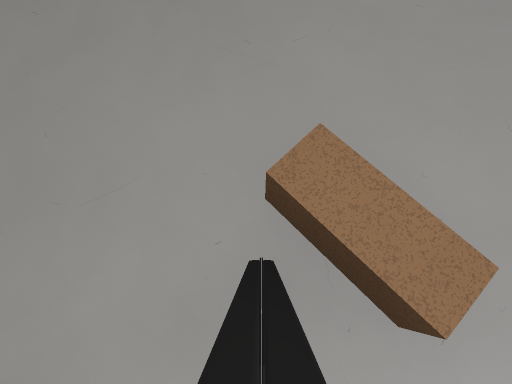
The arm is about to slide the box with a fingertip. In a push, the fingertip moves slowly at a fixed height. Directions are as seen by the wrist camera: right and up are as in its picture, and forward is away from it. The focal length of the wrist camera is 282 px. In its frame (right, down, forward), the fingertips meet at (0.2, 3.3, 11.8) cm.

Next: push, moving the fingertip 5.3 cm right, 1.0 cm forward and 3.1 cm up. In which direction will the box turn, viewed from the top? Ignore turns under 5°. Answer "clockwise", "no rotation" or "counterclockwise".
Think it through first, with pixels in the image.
The push goes from (261, 270) to (378, 196).
In the image, it goes mostly right.
The center of mass is at (359, 226). Projected to the push's height, it's at (352, 231).
The push's line passes above the center of mass.
Pushing right, above the center of mass, turns it clockwise.
Answer: clockwise

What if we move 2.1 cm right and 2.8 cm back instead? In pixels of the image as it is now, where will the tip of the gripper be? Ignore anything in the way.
(328, 295)

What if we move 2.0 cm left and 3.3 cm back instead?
(197, 300)
